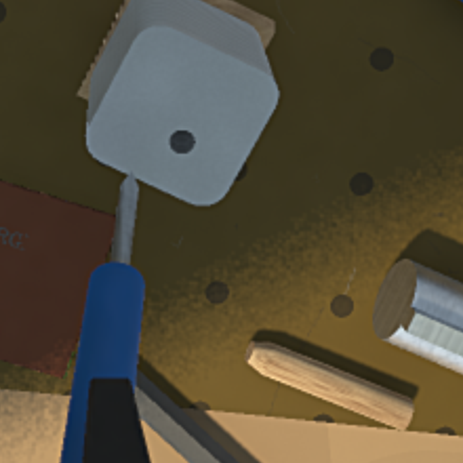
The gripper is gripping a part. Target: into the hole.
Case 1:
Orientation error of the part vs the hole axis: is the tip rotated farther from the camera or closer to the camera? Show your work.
Tip at (131, 172)
30 mm back along its center line: (117, 277)
If it were straight, that would be at (132, 251)
The difference has a component of 27.3 px farther from the camera
At about 5.43 px/mm, that's 27.3 / 5.43 = 5.0 mm
Its rear end leans asin(5.0 / 30) = 10° that way, so its tip points closer to the camera
Answer: Closer

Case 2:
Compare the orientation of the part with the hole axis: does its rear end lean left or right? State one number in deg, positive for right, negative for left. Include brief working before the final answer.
Tip at (131, 172)
30 mm back along its center line: (117, 277)
If it were straight, that would be at (132, 251)
The difference has a component of 16.5 px left
At about 6.02 px/mm, that's 16.5 / 6.02 = 2.7 mm
Its rear end leans asin(2.7 / 30) = 5° that way, so its tip points right
Answer: -5

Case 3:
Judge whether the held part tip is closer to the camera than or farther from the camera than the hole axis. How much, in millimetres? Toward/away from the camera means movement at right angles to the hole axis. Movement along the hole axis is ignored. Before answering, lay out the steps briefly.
Tip at (131, 172), hole at (182, 142)
Gap along the axis ≈ 1.6 mm
Pushed straight in, it lands at (131, 168)
Its miss has a component of 24.0 px farther from the camera
Scale that way ≈ 4.84 px/mm
Offset = 24.0 / 4.84 = 5.0 mm
Answer: Farther, 5.0 mm
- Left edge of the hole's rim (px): (169, 142)
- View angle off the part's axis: 35°
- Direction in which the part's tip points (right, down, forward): [0.10, -0.41, 0.91]
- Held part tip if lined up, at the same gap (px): (182, 145)
